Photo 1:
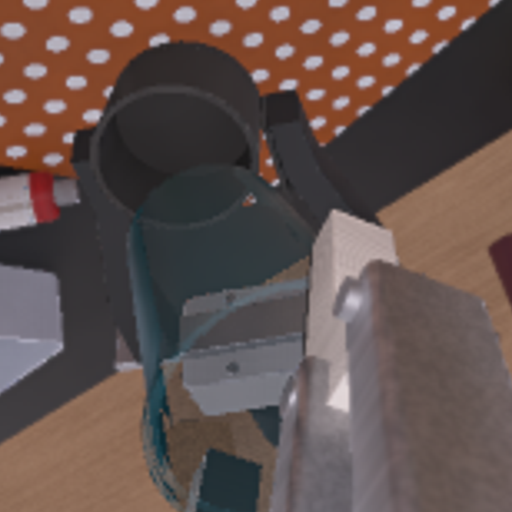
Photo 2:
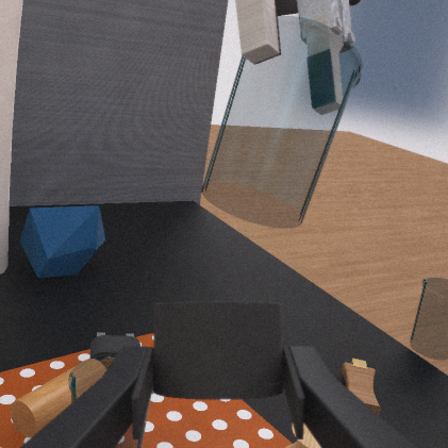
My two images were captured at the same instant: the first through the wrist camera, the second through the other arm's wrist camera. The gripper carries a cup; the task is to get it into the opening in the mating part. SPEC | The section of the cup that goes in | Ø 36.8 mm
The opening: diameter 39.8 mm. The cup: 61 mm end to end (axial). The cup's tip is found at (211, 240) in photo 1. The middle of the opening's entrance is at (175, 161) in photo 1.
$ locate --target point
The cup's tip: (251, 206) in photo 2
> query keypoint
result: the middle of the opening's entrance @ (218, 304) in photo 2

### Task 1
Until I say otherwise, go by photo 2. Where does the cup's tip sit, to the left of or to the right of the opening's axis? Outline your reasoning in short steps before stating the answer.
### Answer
Tip at (251, 206), opening at (218, 304)
Gap along the axis ≈ 33.6 mm
Pushed straight in, it lands at (252, 303)
Its miss has a component of 34.2 px to the right
Scale that way ≈ 2.93 px/mm
Offset = 34.2 / 2.93 = 11.7 mm
So: Right
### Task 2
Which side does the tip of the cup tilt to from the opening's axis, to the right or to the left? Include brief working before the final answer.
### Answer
Tip at (251, 206)
50 mm back along its center line: (292, 84)
If it were straight, that would be at (250, 71)
The difference has a component of 43.3 px to the right
At about 2.75 px/mm, that's 43.3 / 2.75 = 15.7 mm
Its back end leans asin(15.7 / 50) = 18° that way, so its tip points to the left
So: Left
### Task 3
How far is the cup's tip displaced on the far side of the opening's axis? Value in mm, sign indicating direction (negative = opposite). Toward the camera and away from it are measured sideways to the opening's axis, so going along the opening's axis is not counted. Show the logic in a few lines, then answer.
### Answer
Photo 2: tip at (251, 206), opening at (218, 304)
Photo 1: tip at (211, 240), opening at (175, 161)
Let g be the gap along the axis, d the offset away from photo 2's camera, and s the offset to the right in photo 2
s ≈ 11.7 mm
In photo 2 it looks 33.7 mm out along the axis: 1.0 g - 0.04 d = 33.7
In photo 1 it looks 15.5 mm out along the axis: 0.52 g - 0.77 d - 0.37 s = 15.5
Solving: g = 33.6 mm, d = -3.1 mm
So: -3.1
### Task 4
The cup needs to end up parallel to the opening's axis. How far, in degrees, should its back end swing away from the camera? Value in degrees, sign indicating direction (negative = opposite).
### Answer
-6
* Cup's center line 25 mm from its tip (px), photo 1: (237, 296)
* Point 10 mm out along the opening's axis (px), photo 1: (170, 181)
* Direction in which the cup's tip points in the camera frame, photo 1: [-0.34, -0.30, 0.89]
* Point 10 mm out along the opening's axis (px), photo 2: (218, 275)
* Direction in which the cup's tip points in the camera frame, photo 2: [-0.32, 0.92, -0.23]
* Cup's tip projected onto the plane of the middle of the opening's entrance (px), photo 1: (221, 163)
